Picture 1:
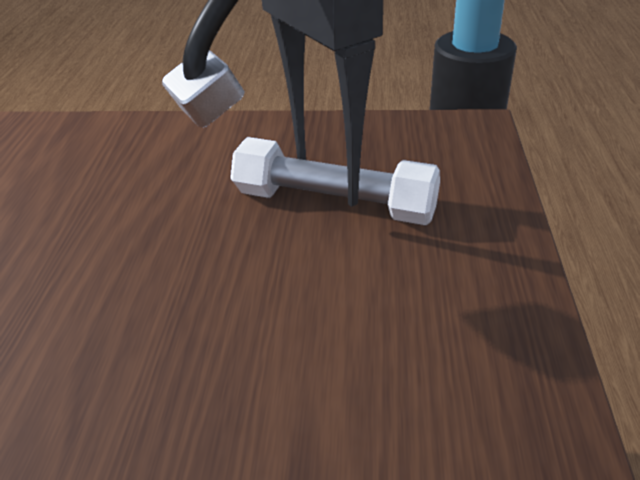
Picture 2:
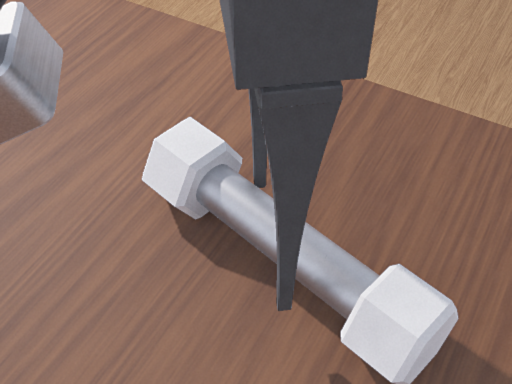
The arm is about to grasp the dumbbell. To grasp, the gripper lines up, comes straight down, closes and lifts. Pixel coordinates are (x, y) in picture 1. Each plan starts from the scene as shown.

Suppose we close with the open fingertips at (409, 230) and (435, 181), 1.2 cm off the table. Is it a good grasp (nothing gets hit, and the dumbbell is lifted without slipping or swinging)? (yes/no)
no

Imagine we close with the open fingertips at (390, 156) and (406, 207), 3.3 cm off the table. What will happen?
It slips out as the fingers close.
